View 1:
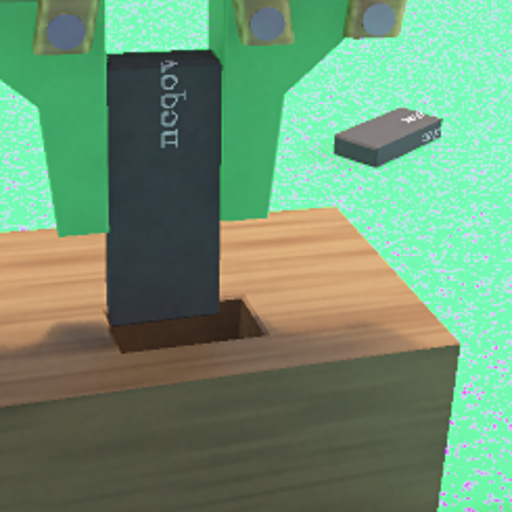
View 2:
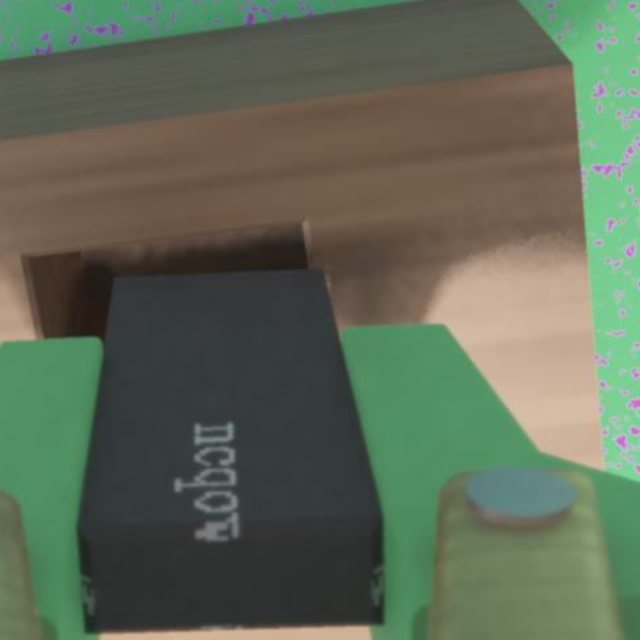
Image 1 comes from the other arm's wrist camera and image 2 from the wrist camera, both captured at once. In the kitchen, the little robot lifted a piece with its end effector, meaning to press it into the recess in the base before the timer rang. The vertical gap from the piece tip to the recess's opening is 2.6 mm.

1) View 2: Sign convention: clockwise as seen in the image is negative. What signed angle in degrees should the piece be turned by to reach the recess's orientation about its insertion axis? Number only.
6

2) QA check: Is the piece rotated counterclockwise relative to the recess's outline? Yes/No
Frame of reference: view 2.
No

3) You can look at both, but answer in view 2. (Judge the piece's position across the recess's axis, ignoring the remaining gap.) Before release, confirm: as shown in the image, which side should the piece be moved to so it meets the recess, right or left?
Left

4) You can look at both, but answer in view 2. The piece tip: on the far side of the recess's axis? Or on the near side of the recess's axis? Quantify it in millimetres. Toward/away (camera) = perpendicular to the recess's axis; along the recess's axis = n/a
2.2 mm to the near side

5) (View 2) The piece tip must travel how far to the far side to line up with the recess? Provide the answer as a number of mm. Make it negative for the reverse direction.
2.2

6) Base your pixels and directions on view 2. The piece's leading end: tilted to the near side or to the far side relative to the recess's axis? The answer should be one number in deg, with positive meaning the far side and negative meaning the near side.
1
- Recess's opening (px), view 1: [185, 322]
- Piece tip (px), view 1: [162, 312]
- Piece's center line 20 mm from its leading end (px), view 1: [162, 181]
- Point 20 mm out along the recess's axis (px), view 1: [194, 193]
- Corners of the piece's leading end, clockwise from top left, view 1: [111, 309], [208, 298], [213, 315], [115, 326]
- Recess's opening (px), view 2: [174, 317]
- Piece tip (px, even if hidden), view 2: [219, 309]
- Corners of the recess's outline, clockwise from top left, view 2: [26, 259], [302, 225], [322, 374], [54, 403]
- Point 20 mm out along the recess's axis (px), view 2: [150, 432]
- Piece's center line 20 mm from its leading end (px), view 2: [225, 426]
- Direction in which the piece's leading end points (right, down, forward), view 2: [0.04, -0.31, 0.95]
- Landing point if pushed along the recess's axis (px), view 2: [221, 297]
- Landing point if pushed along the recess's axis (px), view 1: [161, 329]

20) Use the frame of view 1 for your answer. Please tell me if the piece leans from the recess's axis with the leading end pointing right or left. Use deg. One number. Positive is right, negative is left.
4

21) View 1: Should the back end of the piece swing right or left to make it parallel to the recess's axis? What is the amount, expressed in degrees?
4 degrees right
